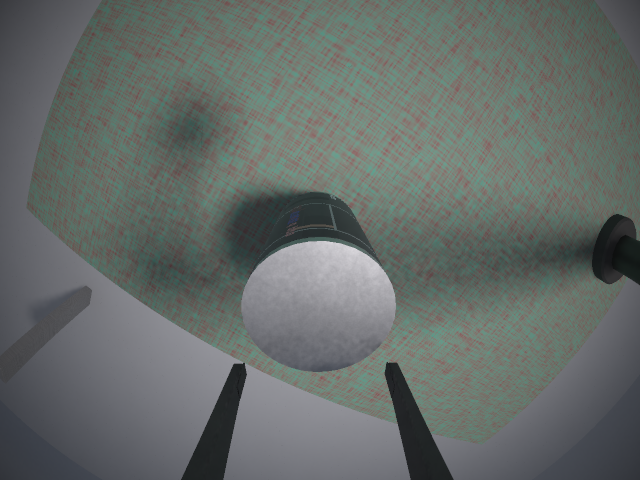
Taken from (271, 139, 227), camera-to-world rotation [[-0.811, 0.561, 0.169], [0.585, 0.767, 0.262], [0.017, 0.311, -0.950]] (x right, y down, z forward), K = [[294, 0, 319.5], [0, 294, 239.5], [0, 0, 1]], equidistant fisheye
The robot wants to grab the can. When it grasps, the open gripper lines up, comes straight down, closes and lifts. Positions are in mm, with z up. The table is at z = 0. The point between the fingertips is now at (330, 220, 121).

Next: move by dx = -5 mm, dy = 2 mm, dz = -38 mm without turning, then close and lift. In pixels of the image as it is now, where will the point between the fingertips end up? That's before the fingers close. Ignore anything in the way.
(324, 324)

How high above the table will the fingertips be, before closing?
83 mm

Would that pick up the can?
No.
